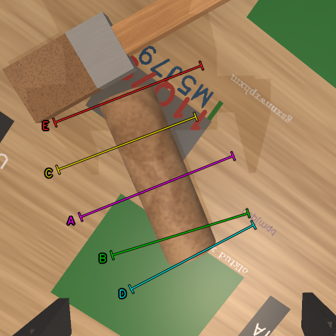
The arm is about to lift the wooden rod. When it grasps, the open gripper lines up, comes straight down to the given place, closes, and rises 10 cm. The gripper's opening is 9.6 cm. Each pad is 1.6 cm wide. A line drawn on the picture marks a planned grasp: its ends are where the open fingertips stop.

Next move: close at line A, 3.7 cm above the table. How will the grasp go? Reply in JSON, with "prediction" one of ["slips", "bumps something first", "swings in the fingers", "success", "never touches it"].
{"prediction": "never touches it"}
